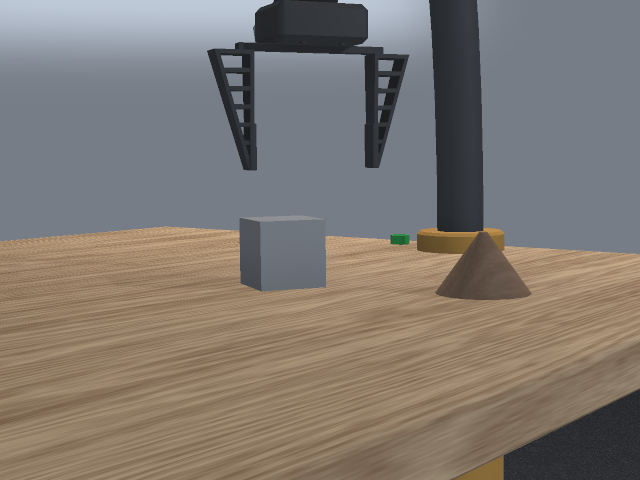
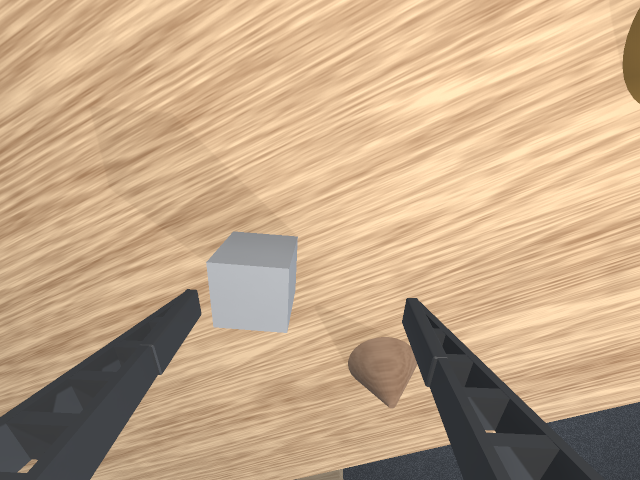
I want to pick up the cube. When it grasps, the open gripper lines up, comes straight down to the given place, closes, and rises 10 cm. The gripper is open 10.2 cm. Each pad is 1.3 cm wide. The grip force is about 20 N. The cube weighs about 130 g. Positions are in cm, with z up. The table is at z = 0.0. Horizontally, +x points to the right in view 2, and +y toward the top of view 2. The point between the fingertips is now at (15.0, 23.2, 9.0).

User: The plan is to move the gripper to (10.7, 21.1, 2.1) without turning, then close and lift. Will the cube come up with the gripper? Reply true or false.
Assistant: true

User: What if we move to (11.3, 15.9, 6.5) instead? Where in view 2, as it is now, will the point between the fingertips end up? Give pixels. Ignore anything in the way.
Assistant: (254, 368)

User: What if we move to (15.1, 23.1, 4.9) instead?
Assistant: (307, 267)

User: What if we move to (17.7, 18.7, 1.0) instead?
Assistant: (343, 291)

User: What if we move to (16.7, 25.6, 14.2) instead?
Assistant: (339, 355)

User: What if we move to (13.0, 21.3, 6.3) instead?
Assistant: (273, 303)

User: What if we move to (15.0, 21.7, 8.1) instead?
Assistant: (303, 318)

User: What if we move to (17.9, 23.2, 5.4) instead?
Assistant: (353, 270)

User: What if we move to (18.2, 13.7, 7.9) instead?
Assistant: (353, 411)
